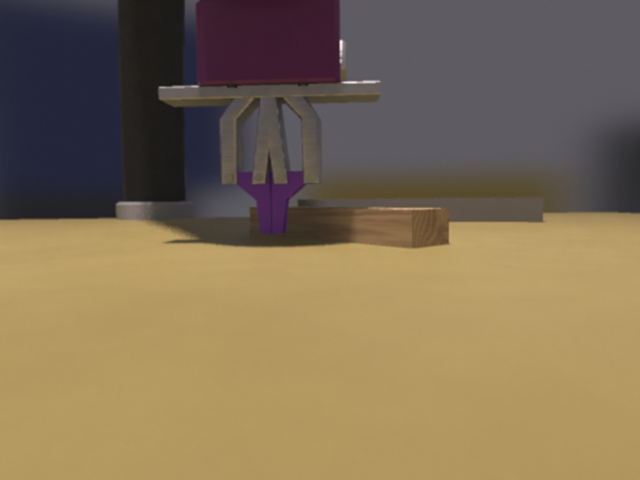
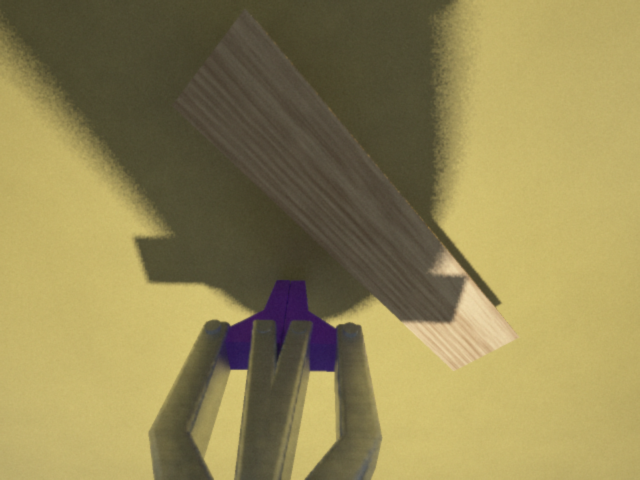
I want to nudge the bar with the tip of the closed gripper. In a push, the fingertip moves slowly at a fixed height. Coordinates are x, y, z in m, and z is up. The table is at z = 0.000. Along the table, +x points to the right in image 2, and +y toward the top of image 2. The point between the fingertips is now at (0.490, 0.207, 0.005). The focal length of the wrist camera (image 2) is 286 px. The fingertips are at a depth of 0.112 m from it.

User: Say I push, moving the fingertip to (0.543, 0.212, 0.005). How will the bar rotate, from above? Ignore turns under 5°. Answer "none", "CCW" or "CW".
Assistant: CCW
